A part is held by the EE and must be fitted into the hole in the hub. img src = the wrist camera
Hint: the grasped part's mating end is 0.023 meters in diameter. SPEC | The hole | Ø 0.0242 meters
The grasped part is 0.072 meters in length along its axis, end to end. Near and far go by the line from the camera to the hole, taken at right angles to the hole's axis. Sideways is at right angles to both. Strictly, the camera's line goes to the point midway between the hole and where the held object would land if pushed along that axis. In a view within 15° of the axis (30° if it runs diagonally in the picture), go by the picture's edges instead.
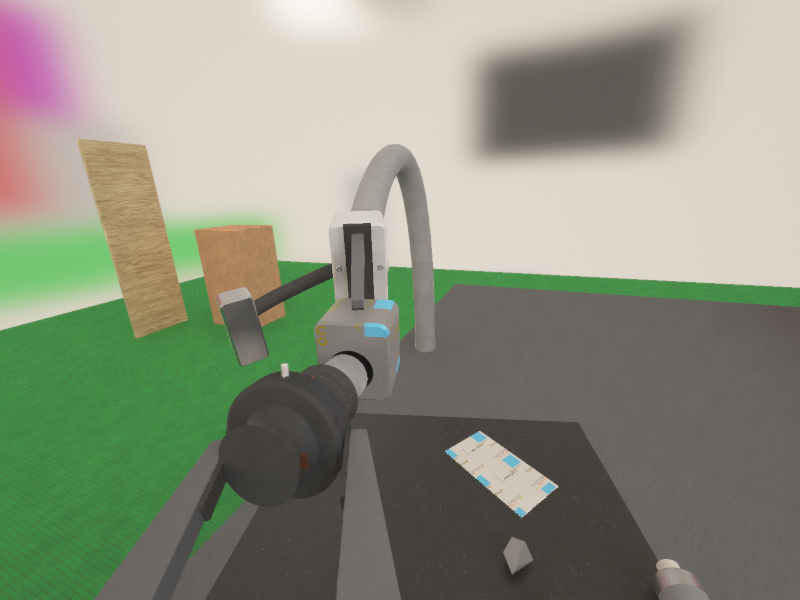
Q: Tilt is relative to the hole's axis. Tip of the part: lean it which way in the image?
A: Left
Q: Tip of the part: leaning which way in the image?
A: Right
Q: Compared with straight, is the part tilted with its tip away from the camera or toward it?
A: It's tilted with its tip away from the camera.
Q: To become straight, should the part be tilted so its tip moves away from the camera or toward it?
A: It should be tilted so its tip moves toward the camera.
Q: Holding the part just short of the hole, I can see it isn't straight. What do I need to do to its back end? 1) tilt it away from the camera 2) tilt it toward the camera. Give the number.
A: 1
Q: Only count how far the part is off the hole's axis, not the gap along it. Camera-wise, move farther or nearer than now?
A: Farther
